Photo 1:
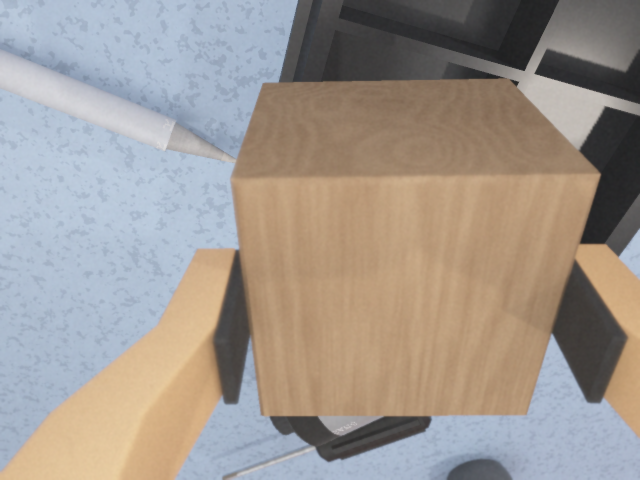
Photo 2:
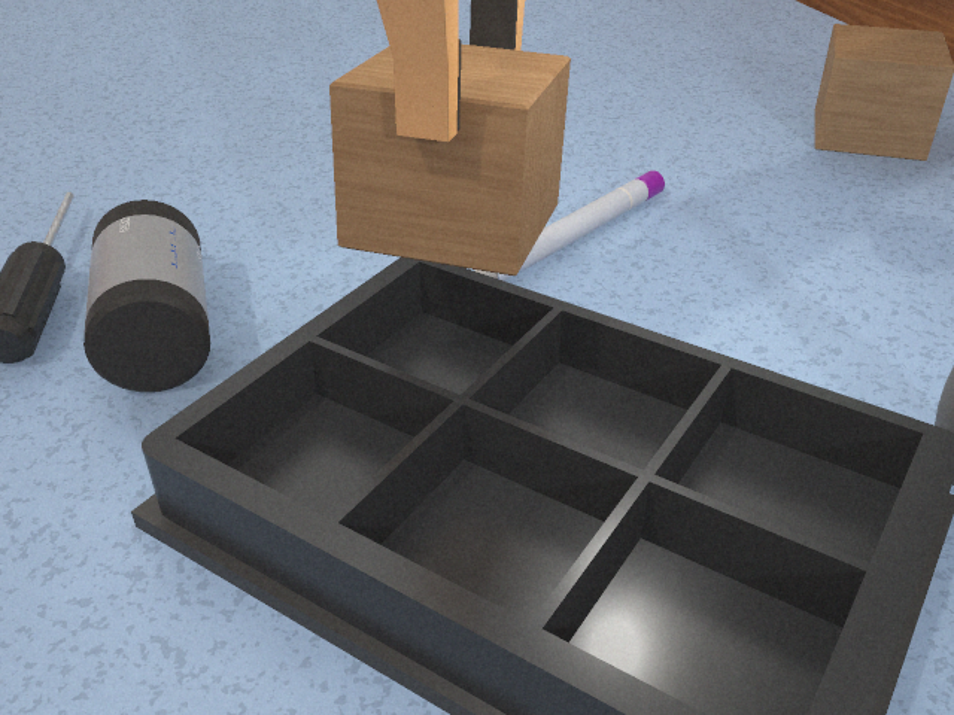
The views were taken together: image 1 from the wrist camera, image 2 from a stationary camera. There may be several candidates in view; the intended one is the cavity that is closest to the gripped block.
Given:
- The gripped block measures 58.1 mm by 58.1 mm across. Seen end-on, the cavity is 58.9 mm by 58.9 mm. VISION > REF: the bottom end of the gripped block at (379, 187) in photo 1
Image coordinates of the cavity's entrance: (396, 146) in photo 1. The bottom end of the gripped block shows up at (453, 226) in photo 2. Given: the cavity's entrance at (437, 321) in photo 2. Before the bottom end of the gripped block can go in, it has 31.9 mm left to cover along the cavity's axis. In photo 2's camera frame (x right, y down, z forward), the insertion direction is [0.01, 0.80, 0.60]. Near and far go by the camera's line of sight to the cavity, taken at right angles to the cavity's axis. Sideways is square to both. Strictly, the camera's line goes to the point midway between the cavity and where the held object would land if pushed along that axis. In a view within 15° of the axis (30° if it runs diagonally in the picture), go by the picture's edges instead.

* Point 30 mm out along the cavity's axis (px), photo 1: (416, 192)
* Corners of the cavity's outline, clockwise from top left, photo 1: (335, 30), (519, 81), (443, 236), (286, 204)
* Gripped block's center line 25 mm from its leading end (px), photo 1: (388, 238)
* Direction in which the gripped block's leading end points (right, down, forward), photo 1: [0.01, -0.55, 0.83]
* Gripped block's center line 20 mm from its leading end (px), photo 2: (455, 168)
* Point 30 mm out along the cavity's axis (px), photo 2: (434, 245)
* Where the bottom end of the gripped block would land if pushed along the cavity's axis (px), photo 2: (455, 306)
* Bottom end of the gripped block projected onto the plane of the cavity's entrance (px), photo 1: (363, 139)
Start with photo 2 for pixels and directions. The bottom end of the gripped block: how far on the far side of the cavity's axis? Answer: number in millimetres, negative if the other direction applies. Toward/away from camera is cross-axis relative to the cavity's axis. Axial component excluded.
9
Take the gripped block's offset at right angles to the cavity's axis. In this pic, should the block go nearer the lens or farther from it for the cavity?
Nearer
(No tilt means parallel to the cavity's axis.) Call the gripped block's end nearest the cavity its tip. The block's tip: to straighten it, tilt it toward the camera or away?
Away, by 4°.
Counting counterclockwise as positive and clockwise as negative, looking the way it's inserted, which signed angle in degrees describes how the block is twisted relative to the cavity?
17°
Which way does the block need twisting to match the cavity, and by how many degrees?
Clockwise, 17°
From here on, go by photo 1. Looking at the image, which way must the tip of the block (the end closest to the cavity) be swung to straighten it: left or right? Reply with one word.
left
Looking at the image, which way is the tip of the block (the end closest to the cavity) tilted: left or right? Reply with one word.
right
